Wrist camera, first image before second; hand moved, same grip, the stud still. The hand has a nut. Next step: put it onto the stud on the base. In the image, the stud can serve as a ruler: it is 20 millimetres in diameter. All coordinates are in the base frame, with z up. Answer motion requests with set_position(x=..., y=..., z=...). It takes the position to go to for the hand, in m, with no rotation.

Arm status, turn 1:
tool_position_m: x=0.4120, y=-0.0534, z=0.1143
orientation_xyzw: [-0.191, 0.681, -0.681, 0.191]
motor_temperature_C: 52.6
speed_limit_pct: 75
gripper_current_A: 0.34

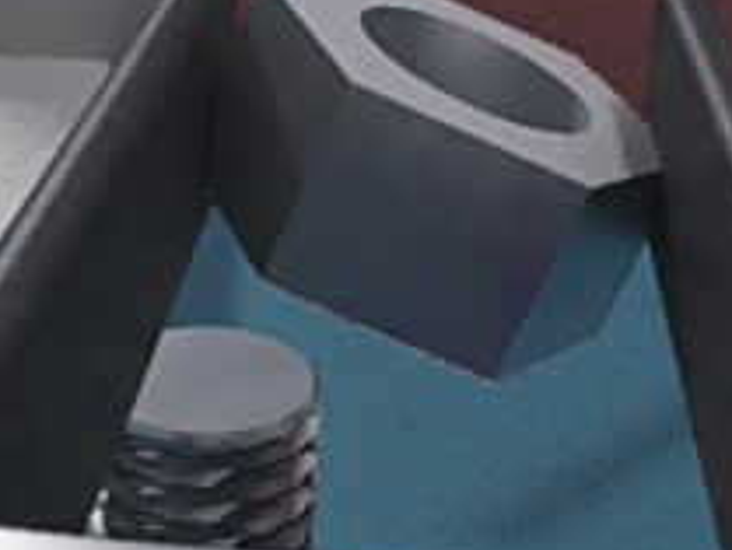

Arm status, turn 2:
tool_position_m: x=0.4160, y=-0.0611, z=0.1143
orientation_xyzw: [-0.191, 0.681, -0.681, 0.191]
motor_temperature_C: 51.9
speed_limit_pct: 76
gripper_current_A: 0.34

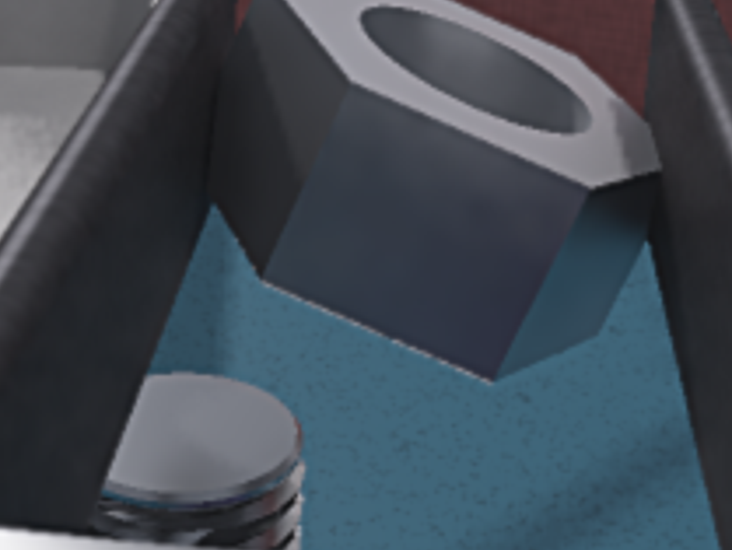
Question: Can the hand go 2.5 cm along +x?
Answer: set_position(x=0.4410, y=-0.0611, z=0.1143)
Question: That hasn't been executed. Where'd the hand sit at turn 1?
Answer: x=0.4120, y=-0.0534, z=0.1143
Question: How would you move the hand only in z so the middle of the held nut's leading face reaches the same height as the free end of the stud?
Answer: set_position(x=0.4160, y=-0.0611, z=0.1012)
